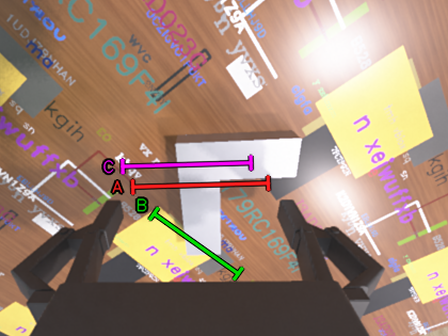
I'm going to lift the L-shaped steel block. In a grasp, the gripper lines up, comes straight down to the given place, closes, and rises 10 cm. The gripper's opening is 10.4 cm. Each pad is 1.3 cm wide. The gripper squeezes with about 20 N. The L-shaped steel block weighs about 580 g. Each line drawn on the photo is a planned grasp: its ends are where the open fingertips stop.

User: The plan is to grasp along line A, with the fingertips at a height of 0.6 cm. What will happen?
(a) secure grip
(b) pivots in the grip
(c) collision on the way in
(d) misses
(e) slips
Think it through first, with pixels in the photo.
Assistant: Open fingertips: [132, 187] and [268, 183]
Way in: clear.
The fingers overlap it by 1.1 cm from their tips.
Width at the pads: 2.8 cm
Once gripped, the pads press on it head-on.
Weight: about 580 g
Center of mass: [219, 184], 1.4 cm horizontally from the middle of where it's gripped
The pads can hold that.
Answer: a
